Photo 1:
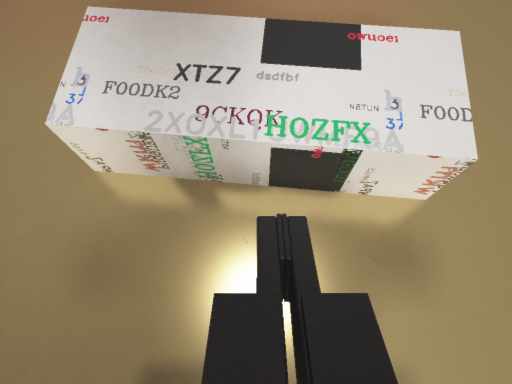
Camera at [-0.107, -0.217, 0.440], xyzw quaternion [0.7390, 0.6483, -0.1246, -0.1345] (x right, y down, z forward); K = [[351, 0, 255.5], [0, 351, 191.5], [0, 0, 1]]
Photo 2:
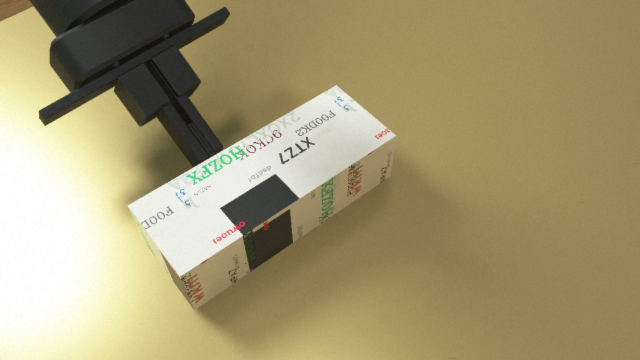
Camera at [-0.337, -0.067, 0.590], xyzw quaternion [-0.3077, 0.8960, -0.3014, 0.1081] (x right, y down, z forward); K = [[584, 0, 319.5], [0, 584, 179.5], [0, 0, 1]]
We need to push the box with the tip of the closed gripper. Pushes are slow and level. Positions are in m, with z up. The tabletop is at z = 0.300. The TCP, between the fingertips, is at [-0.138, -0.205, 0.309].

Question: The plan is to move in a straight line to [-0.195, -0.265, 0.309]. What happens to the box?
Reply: It slides, and turns clockwise by about 15° (seen from above).

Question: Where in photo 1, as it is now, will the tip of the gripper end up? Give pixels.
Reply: [123, 126]

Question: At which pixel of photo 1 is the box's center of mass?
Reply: [262, 106]

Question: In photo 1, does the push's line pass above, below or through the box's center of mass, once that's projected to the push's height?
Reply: Below it
